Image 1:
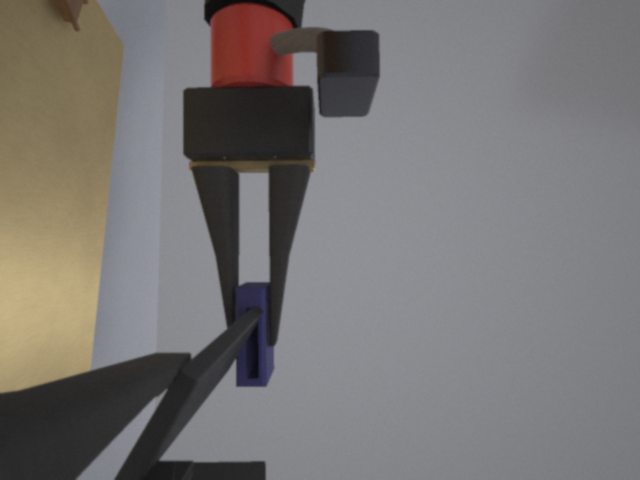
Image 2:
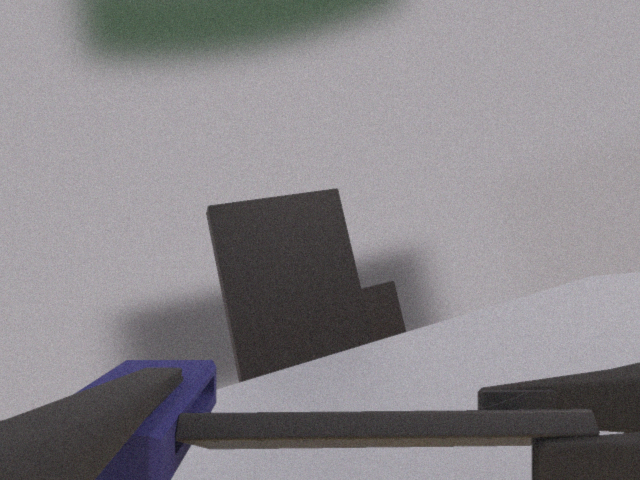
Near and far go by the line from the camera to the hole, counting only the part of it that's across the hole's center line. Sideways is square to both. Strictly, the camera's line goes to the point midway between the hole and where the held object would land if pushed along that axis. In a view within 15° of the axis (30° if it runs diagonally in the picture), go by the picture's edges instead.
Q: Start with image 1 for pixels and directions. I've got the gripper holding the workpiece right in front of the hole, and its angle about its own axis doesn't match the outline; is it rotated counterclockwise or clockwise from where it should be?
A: It's rotated 31° clockwise from where it should be.

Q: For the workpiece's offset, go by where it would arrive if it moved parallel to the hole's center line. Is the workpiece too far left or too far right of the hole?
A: left

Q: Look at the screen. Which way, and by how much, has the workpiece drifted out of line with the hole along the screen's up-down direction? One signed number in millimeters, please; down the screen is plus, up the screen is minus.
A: -4 mm

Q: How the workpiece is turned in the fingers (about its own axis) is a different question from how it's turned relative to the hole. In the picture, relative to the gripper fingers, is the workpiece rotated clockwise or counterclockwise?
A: It's rotated clockwise.

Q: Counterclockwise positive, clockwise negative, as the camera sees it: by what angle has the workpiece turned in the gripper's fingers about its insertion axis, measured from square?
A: -31°
